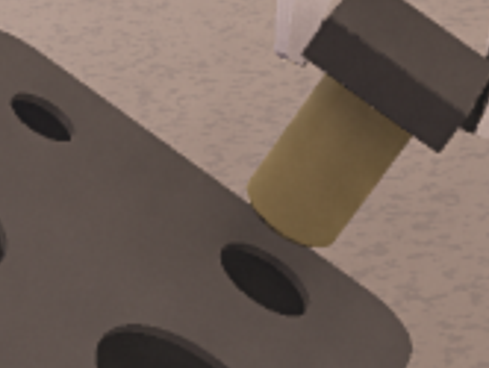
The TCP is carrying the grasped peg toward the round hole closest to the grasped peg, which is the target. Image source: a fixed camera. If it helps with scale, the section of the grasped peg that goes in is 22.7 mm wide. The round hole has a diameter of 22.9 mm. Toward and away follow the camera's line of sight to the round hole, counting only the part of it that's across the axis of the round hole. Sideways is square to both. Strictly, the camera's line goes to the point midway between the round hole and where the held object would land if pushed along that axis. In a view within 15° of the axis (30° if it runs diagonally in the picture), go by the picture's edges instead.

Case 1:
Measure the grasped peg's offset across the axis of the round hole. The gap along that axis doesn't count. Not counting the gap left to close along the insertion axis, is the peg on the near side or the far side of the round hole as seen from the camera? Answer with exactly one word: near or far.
far
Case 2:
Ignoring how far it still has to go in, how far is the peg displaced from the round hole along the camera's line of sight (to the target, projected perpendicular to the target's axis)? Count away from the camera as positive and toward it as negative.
+6.2 mm
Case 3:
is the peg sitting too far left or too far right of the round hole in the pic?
too far left
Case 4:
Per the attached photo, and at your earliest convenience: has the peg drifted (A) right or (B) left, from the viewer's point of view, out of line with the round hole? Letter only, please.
B
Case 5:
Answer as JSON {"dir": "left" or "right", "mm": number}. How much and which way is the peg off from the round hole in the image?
{"dir": "left", "mm": 4.1}
